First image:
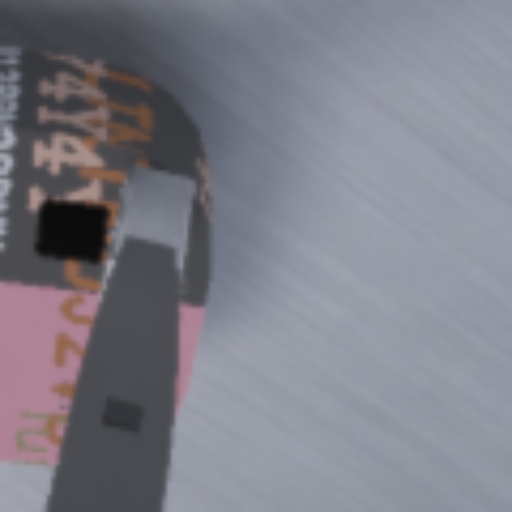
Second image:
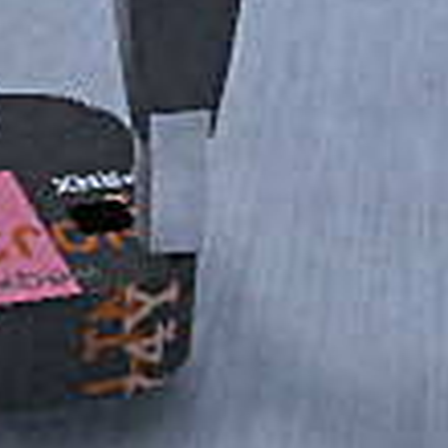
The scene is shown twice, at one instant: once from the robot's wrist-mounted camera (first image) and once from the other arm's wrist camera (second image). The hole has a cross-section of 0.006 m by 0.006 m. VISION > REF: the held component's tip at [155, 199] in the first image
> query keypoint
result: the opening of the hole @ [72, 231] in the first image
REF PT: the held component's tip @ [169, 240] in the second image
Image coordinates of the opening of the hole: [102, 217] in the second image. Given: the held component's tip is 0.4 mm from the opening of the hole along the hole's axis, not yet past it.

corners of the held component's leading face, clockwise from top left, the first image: [129, 161], [197, 179], [180, 237], [115, 219]
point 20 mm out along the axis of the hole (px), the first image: [64, 380]
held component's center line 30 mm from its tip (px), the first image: [114, 429]
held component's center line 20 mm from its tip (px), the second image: [174, 37]
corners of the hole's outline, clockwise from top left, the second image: [63, 206], [122, 198], [142, 228], [82, 236]
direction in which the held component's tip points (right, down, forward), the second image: [0.02, 0.92, 0.40]
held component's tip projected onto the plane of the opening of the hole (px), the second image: [168, 244]
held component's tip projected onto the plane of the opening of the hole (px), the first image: [155, 196]
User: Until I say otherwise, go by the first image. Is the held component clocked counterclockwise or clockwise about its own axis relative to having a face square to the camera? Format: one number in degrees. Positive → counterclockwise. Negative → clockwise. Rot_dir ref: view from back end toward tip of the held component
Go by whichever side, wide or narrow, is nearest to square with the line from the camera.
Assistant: -3.9
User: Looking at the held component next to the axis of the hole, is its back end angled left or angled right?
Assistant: left
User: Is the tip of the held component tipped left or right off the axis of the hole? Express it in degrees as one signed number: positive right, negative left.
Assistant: 5.8
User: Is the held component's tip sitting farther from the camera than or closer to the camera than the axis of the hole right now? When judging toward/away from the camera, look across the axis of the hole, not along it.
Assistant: closer
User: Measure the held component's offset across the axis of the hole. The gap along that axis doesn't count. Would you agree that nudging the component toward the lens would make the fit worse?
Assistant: Yes
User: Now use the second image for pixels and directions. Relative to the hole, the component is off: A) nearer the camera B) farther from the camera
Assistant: A
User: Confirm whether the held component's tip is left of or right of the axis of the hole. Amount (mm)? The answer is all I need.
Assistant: right, 6 mm
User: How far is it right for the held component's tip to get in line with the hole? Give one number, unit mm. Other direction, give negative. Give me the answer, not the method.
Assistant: -6
